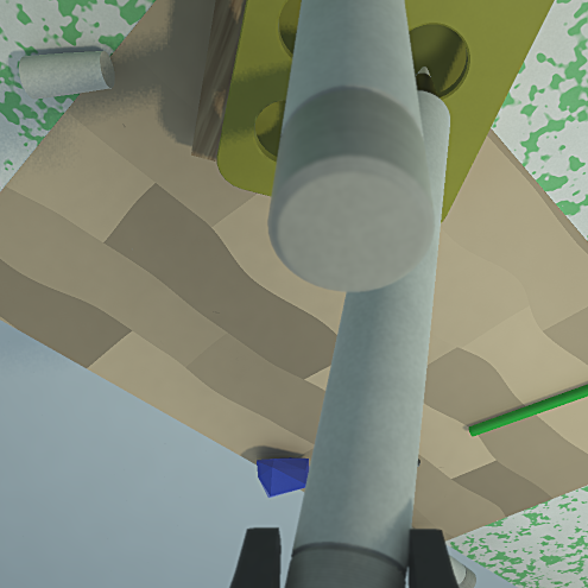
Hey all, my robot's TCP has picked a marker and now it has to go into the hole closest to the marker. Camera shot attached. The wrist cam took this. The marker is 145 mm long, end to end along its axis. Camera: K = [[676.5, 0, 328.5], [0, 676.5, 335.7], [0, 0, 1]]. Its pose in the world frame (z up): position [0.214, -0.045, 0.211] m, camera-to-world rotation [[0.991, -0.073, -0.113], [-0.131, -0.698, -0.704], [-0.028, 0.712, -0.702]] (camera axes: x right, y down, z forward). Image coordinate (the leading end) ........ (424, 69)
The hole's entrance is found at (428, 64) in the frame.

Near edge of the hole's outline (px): (422, 26)
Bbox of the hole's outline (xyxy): [390, 25, 468, 101]
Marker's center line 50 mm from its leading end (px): (405, 191)
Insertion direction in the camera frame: [0.03, -0.71, 0.70]
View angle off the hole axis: 24 degrees
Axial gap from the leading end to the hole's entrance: 3 mm
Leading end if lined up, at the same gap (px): (429, 69)
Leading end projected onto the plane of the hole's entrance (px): (423, 64)
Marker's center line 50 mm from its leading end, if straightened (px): (441, 176)
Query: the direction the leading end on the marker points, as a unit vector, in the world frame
[0.15, 0.07, -0.99]
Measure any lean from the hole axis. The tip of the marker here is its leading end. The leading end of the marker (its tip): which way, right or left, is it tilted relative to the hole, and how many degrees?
Right, 9°
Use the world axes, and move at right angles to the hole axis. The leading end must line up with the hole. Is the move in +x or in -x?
+x
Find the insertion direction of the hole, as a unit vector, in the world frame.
[0.00, 0.00, -1.00]
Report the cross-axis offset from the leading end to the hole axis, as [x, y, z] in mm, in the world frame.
[1.4, -0.3, 0.0]
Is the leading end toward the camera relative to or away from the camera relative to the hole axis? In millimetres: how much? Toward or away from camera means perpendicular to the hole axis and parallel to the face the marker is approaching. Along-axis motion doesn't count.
0 mm
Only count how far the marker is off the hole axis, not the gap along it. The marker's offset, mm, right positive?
-1 mm
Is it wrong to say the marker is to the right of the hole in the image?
Yes
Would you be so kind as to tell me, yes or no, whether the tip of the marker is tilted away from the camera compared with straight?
No
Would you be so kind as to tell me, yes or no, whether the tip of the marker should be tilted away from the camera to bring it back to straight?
Yes
